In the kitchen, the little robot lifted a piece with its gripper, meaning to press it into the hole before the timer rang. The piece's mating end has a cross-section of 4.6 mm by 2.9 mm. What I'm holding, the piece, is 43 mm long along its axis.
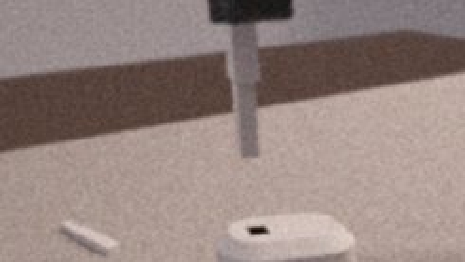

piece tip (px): (248, 153)
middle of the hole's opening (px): (257, 230)
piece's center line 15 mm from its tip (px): (242, 61)
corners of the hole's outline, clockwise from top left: (245, 227), (264, 225), (270, 233), (250, 236)
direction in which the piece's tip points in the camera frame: [0.05, 0.90, 0.43]
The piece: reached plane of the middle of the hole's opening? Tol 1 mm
no
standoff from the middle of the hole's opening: 12.3 mm
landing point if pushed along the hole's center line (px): (252, 225)
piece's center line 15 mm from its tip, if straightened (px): (242, 58)
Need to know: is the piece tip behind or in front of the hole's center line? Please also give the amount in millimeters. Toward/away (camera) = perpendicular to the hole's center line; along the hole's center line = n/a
behind, 2.8 mm
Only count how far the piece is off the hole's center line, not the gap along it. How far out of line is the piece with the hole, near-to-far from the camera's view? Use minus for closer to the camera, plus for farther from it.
+2.8 mm
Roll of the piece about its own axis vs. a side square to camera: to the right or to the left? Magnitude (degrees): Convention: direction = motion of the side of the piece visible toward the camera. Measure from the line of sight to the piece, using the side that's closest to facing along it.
Hard to tell from this view: somewhere between 5.0 degrees left and 27.0 degrees right. A closer look or another angle would help.
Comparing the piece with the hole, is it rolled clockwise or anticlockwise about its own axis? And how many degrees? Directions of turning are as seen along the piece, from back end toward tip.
Can't tell exactly from this view: somewhere between 11.0 degrees clockwise and 21.0 degrees anticlockwise. A closer look or another angle would help.
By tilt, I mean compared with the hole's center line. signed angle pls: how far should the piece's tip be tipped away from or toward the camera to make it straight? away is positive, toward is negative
-9.7°
